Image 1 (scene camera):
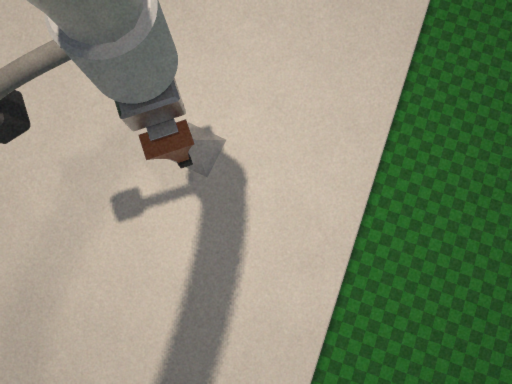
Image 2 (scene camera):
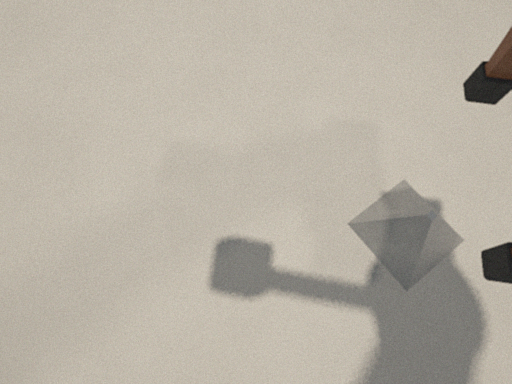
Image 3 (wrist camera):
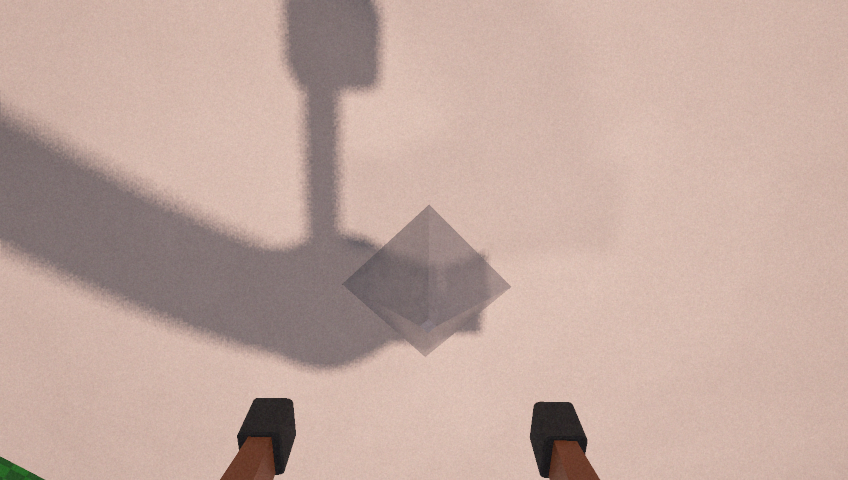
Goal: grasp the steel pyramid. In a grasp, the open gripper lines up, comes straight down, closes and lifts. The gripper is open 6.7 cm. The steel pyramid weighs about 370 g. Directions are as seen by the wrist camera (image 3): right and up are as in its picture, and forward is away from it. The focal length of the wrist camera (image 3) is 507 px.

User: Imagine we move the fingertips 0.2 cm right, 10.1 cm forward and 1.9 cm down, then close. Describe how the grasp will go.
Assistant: The fingers miss it, and close on air.

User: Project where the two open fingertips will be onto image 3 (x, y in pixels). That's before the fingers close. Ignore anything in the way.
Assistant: (351, 383) and (490, 385)

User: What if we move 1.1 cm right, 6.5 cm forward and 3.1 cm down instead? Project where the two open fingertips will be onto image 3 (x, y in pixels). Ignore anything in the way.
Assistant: (363, 437) and (525, 439)

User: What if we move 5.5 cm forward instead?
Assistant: (330, 368) and (501, 370)
